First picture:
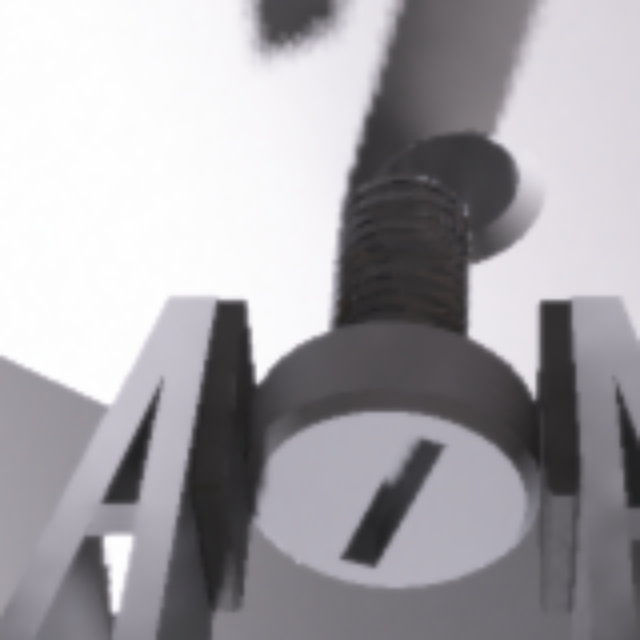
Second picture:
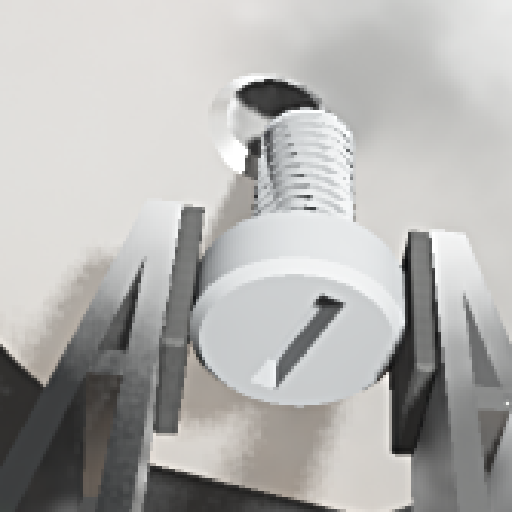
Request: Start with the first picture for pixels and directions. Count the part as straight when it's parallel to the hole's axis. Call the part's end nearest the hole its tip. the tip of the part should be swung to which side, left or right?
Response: left
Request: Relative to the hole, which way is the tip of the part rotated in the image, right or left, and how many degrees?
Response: Right, 10 degrees
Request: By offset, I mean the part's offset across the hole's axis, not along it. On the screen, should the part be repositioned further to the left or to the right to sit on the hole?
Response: It should be repositioned further to the right.
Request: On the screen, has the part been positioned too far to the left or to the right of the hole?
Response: It has been positioned too far to the left.
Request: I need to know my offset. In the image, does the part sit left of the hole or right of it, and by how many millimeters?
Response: Left of it, 5 mm
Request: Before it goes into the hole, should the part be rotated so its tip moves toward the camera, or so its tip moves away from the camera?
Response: It should be rotated so its tip moves toward the camera.
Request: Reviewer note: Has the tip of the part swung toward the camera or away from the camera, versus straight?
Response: The tip has swung 5° away from the camera.
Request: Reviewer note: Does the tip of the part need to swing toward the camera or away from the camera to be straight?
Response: The tip needs to swing 5° toward the camera.
